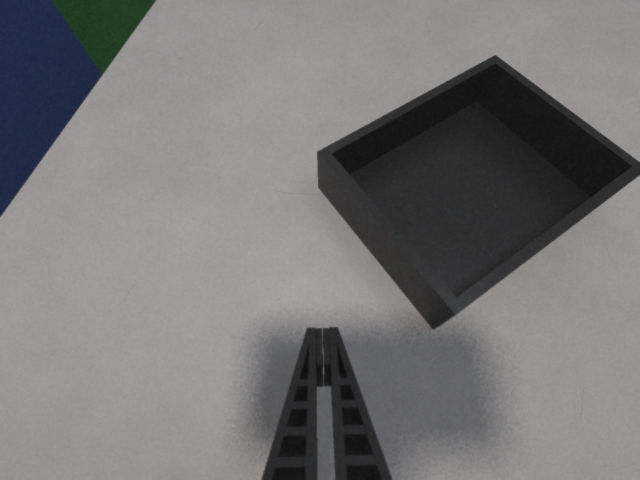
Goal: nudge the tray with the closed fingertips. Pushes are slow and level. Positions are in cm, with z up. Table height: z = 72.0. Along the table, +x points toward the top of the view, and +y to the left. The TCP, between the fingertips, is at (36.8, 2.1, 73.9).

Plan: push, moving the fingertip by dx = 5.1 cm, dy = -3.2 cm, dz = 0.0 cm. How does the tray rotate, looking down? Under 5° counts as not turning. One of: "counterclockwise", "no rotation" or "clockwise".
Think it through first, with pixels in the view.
The push goes from (322, 338) to (407, 199).
In the view, it goes mostly up.
The center of mass is at (463, 184). Projected to the push's height, it's at (473, 168).
The push's line passes left of the center of mass.
Pushing up, left of the center of mass, turns it clockwise.
Answer: clockwise
